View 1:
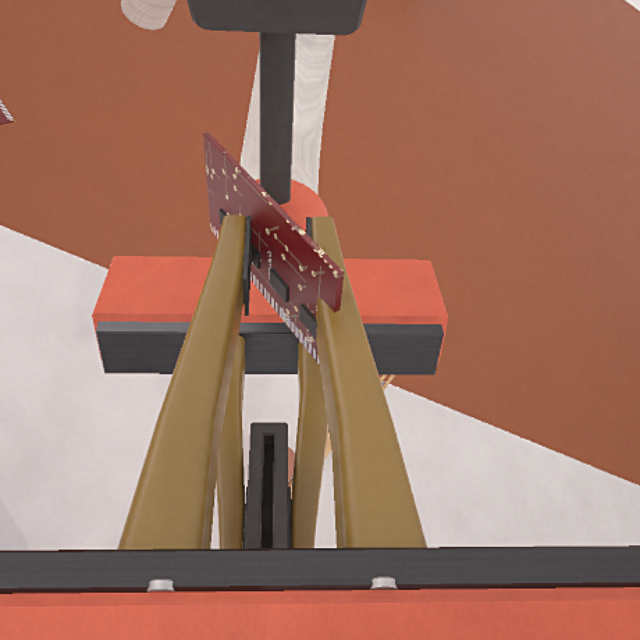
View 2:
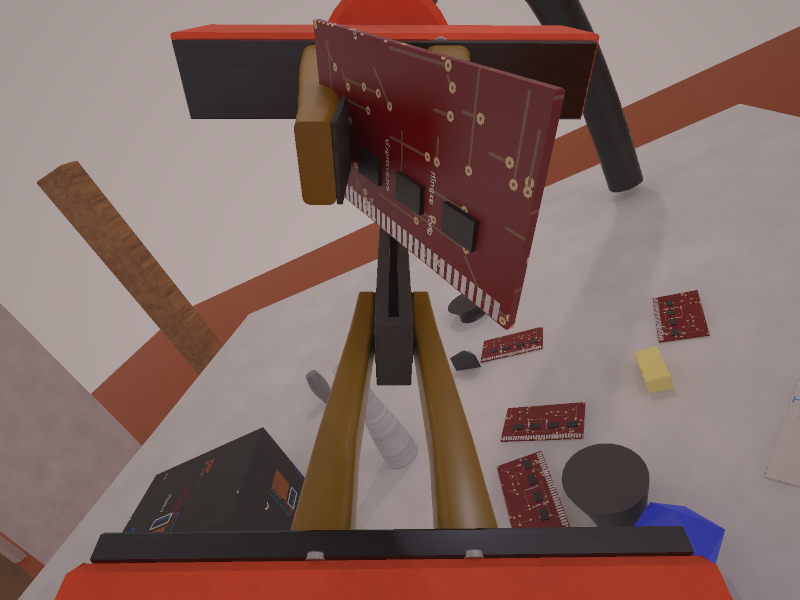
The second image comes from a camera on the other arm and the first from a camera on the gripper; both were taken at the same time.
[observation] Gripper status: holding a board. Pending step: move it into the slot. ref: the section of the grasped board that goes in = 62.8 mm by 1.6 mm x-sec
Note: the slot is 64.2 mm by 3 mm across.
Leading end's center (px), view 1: [265, 294]
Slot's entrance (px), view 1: [266, 553]
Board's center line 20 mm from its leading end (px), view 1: [264, 240]
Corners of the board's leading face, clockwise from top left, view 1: [212, 233], [217, 231], [330, 370], [325, 373]
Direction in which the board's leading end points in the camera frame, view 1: [-0.04, 0.76, 0.65]
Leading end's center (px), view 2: [401, 240]
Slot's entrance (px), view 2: [393, 260]
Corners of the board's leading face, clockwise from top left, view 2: [331, 187], [336, 185], [508, 323], [501, 327]
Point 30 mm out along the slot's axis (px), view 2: [392, 175]
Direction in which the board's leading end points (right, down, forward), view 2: [-0.01, 0.78, 0.62]
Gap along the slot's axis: 35.8 mm
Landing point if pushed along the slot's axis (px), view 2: [400, 370]
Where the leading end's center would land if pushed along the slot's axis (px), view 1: [265, 366]
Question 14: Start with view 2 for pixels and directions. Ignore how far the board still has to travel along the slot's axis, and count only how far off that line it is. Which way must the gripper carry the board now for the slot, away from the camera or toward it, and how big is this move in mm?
Away from the camera, 54.8 mm.
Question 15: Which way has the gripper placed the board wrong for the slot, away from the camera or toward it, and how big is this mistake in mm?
Toward the camera, 54.8 mm.
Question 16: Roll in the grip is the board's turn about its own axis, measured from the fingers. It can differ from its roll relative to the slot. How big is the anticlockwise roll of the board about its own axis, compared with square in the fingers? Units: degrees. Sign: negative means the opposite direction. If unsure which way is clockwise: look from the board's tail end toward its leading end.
32
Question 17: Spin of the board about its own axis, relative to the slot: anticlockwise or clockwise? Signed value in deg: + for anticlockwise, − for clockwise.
32
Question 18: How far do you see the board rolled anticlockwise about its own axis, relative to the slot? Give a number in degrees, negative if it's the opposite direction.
32
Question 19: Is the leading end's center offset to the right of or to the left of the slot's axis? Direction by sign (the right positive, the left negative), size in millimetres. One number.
1.9
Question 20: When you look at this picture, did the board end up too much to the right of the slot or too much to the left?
right
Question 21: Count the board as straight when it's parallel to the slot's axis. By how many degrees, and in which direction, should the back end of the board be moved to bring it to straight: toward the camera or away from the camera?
4°, away from the camera
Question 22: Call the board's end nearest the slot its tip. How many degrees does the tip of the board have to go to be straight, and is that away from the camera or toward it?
4°, toward the camera
